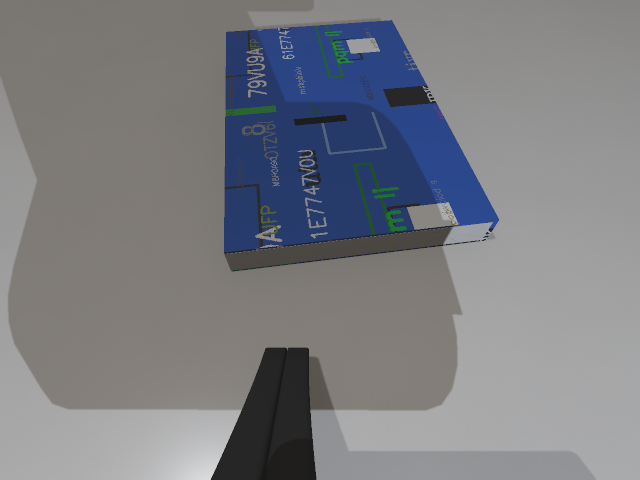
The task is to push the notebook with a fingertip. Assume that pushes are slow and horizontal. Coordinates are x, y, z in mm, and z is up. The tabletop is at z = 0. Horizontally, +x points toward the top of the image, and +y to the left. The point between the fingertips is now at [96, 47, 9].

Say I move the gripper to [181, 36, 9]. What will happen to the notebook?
It slides along with almost no turn.

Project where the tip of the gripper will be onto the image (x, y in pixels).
[320, 156]
